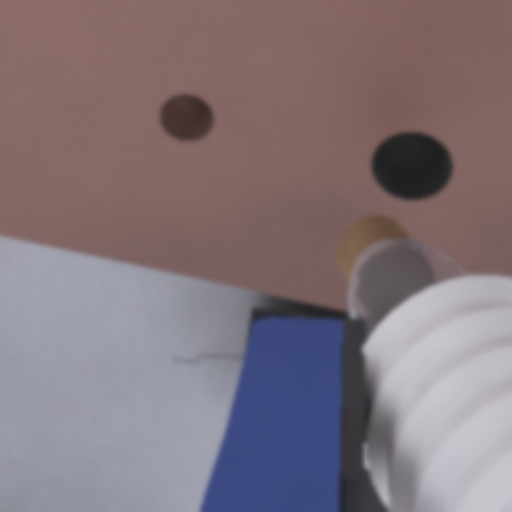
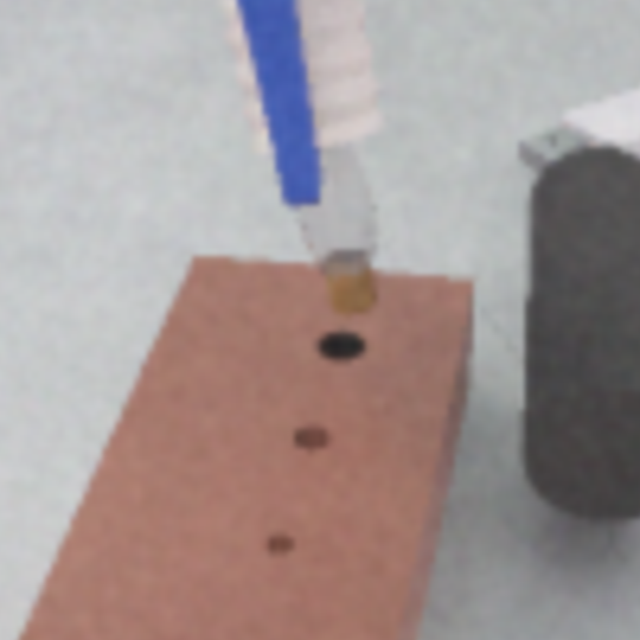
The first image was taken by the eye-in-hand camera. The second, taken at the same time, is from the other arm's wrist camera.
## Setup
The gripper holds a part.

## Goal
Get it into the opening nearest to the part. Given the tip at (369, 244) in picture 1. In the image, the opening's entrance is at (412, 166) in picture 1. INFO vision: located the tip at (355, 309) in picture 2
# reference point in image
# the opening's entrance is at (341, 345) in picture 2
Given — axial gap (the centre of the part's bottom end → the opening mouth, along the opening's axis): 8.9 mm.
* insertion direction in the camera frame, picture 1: [0.11, -0.41, 0.90]
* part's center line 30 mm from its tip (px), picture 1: (492, 428)
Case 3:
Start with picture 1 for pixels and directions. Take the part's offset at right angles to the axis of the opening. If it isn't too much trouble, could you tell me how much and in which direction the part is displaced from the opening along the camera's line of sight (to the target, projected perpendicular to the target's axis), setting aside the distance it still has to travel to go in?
2.2 mm away from the camera
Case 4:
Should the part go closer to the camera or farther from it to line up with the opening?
Closer
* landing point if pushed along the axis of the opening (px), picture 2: (356, 360)
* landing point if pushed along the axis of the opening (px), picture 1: (373, 184)
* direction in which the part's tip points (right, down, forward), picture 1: [-0.22, -0.24, 0.95]
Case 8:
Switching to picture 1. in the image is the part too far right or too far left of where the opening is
too far left
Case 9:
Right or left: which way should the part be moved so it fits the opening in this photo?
right
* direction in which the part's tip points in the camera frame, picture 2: [0.21, 0.87, 0.45]
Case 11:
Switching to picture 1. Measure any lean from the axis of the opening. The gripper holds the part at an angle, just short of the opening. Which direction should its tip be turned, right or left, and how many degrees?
Right, 18 degrees
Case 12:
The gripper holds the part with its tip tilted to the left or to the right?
The tip is tilted to the left.
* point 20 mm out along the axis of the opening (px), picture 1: (407, 306)
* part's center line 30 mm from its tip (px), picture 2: (311, 99)
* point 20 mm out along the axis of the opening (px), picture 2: (337, 229)
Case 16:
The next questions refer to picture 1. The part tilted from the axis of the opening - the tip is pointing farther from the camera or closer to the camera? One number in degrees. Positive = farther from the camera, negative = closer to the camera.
11
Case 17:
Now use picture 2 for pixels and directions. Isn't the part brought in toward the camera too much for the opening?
Yes
